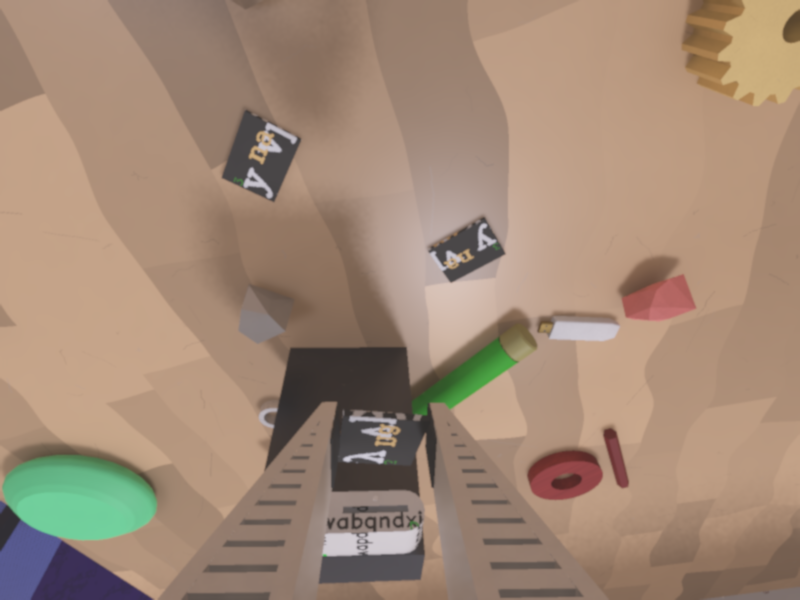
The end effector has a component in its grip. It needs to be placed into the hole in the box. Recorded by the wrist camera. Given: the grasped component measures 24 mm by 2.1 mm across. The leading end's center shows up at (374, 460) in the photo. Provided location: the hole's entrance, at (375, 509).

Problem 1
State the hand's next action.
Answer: Tilt the component's rear end 6° to the left and 11° further from the camera, pivoting on its leading end. Move the component 1 mm to the right and 1 mm further from the camera. Then guide it straight in.
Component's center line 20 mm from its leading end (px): (381, 434)
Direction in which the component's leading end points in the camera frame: [-0.15, 0.65, 0.74]
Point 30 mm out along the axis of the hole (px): (376, 464)
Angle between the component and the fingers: 58°
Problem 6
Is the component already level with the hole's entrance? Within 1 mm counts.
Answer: No
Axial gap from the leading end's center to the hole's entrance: 34 mm
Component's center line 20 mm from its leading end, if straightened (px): (374, 422)
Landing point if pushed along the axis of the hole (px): (373, 512)
